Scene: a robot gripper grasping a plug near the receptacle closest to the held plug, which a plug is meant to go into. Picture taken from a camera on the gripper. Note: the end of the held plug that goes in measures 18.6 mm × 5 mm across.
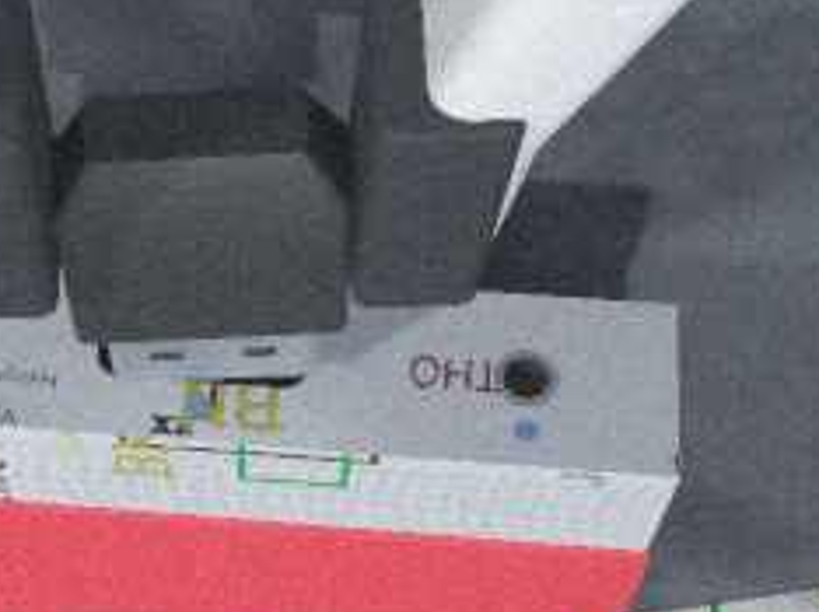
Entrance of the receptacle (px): (202, 355)
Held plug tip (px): (215, 356)
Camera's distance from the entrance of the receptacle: 17.2 cm
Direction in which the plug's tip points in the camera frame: [0.09, 0.45, 0.89]
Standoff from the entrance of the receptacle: 0.21 cm
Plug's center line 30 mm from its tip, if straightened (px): (212, 153)
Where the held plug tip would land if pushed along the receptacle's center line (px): (215, 368)
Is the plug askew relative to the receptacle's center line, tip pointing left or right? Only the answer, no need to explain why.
Right
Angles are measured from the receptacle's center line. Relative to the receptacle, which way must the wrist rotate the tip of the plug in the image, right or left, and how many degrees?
Left, 2 degrees
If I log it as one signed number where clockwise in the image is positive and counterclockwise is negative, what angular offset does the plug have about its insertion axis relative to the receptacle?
-7°
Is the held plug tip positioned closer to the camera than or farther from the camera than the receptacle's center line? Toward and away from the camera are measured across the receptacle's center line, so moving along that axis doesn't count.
Closer
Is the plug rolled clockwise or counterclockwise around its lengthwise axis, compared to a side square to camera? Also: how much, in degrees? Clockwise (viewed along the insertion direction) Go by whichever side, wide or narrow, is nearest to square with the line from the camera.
Clockwise, 3°
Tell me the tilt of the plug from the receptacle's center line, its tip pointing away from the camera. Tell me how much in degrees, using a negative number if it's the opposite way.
0
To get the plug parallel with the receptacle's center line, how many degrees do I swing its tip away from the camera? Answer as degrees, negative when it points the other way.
0
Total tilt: 2°
